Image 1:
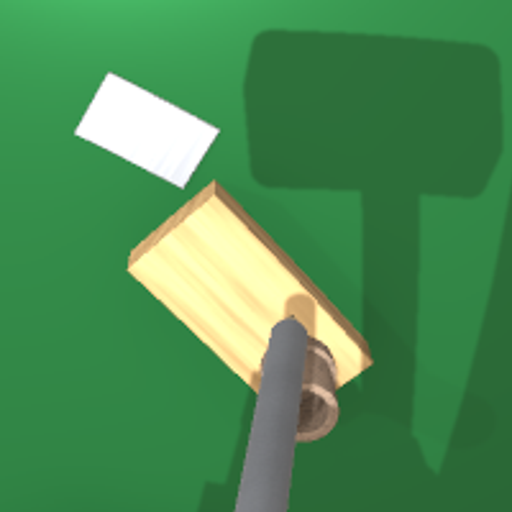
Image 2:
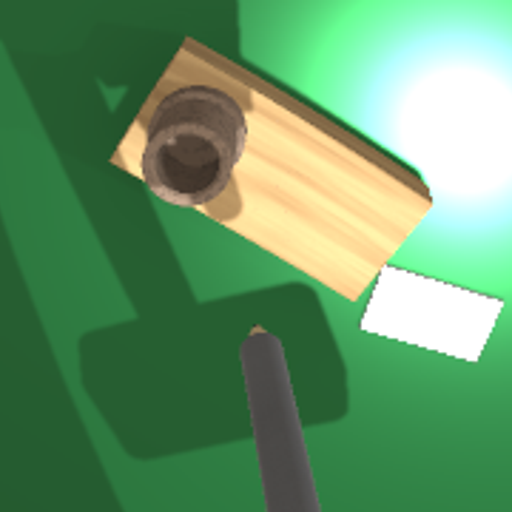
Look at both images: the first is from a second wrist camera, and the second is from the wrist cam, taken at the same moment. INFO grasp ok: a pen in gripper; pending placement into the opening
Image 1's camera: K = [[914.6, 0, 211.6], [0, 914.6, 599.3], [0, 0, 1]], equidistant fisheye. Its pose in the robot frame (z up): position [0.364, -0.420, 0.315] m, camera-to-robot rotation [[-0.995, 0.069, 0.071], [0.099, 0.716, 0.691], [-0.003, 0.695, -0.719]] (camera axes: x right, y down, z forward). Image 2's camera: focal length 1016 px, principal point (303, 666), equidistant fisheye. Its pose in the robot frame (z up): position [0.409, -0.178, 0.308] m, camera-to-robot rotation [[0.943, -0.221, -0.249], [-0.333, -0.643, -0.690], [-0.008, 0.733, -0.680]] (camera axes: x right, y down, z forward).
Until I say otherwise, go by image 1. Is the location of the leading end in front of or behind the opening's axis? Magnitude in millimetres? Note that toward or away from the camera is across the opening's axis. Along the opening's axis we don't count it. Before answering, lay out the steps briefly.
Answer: Image 1: leading end at (292, 316), opening at (304, 414)
Image 2: leading end at (256, 325), opening at (186, 165)
Let g be the gap along the axis, d the offset away from image 1's camera, and s the offset to the right in image 1
s ≈ 0.9 mm
In image 1 it looks -30.1 mm out along the axis: 0.54 g + 0.84 d = -30.1
In image 2 it looks 35.4 mm out along the axis: 0.34 g - 0.67 d + 0.66 s = 35.4
Solving: g = 14.0 mm, d = -44.8 mm
Answer: In front, 44.8 mm
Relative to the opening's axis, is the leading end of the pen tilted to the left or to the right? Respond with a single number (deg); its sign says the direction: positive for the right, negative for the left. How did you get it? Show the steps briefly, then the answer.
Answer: Leading end at (292, 316)
50 mm back along its center line: (279, 395)
If it were straight, that would be at (305, 402)
The difference has a component of 24.6 px to the left
At about 3.91 px/mm, that's 24.6 / 3.91 = 6.3 mm
Its rear end leans asin(6.3 / 50) = 7° that way, so its leading end points to the right
Answer: 7
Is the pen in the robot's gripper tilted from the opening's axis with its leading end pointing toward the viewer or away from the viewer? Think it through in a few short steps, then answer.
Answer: If it were straight, the pen would be seen about 27° from end-on
It's seen about 24° from end-on
Its rear end leans 27 - 24 = 3° toward the viewer, so its leading end points away from the viewer
Answer: Away
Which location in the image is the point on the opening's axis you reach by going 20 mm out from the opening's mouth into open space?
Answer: (309, 447)
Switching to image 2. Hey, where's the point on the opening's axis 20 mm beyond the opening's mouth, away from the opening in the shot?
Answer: (177, 191)
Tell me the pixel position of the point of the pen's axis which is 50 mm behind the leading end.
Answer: (276, 426)
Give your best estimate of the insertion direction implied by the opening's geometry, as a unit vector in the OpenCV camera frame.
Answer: [0.01, -0.73, 0.68]
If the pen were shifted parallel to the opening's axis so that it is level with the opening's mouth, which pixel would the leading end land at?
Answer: (258, 302)
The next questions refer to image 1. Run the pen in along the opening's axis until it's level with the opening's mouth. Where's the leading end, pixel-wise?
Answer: (288, 296)
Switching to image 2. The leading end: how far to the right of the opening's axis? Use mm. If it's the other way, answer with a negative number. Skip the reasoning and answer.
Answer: 26.0
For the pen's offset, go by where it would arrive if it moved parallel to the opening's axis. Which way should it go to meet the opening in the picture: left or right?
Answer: Left
